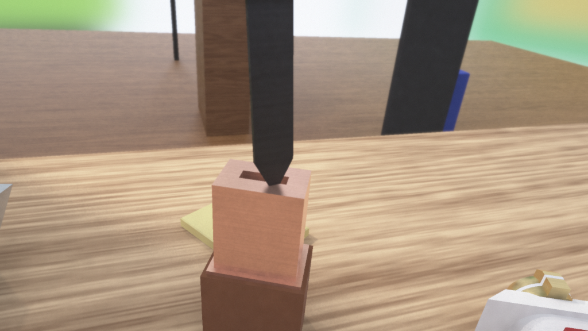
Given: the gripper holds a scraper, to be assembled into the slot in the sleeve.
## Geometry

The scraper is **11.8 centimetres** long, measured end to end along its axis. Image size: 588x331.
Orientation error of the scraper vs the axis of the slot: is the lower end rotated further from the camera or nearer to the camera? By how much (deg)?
1° nearer

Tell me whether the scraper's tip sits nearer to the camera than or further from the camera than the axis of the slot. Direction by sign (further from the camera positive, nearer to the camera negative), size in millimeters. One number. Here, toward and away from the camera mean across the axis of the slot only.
-4

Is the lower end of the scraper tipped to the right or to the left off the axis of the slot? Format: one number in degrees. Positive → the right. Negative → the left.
4

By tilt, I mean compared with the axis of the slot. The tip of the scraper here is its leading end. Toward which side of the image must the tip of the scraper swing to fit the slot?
Left

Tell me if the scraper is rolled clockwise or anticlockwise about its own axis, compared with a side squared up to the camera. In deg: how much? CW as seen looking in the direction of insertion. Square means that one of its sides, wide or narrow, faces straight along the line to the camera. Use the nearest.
20° anticlockwise

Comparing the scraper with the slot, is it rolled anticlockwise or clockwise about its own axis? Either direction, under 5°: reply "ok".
Anticlockwise

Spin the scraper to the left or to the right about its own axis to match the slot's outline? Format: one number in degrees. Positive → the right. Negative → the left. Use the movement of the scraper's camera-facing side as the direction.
-32
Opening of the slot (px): (264, 177)
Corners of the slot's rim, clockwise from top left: (243, 170), (289, 177), (286, 184), (238, 177)
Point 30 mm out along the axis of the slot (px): (268, 81)
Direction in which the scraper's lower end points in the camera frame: [0.00, 0.89, 0.46]

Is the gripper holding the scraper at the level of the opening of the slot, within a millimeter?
Yes
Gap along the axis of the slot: 0 mm
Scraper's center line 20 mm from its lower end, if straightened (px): (277, 121)
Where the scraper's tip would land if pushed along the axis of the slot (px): (274, 185)
